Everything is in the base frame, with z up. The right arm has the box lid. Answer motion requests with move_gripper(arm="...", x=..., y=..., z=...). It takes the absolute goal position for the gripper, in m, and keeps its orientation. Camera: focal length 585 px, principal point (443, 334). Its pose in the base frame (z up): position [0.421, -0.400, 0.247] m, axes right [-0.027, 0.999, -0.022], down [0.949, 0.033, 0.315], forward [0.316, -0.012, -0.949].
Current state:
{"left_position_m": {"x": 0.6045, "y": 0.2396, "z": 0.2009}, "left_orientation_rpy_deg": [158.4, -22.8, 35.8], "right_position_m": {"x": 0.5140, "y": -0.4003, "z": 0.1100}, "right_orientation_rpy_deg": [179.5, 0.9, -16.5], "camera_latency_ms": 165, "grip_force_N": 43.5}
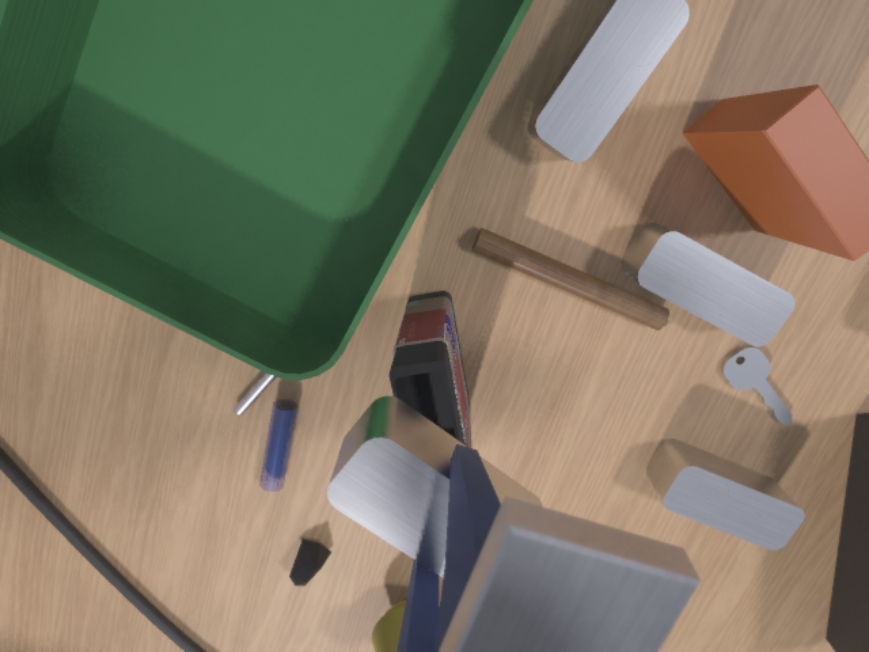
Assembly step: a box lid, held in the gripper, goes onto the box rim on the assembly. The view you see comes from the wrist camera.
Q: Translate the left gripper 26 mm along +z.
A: move_gripper(arm="left", x=0.6045, y=0.2396, z=0.2269)

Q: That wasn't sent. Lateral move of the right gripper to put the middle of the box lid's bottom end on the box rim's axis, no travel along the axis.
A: move_gripper(arm="right", x=0.5117, y=-0.4046, z=0.1100)
